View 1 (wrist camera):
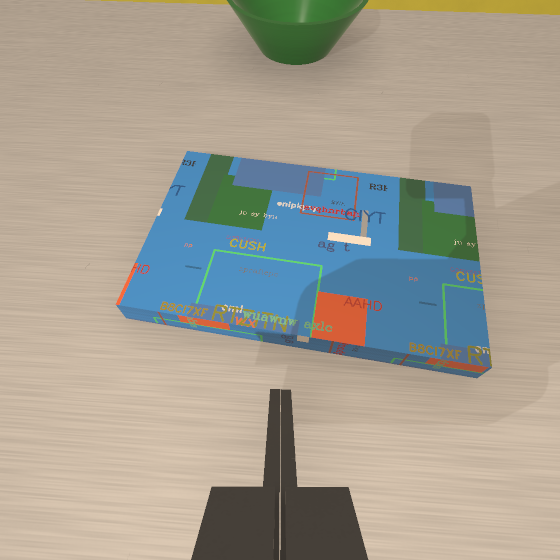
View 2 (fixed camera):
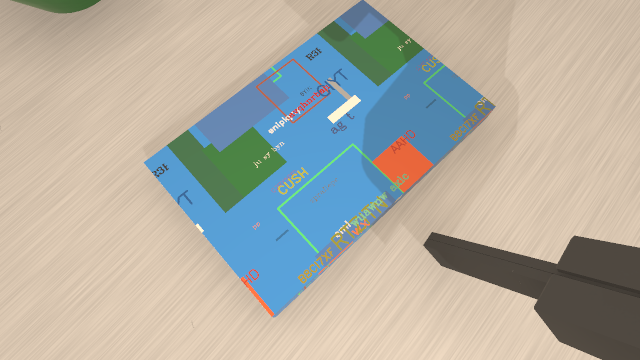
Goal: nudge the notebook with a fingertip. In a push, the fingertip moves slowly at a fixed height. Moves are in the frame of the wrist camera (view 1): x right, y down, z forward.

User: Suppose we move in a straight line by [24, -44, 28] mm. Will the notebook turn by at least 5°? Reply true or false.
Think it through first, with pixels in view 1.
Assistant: The push goes from [280, 410] to [333, 290].
In view 1, it goes mostly up.
The center of mass is at [310, 247].
The push's line passes right of the center of mass.
Pushing up, right of the center of mass, turns it counterclockwise.
Answer: true
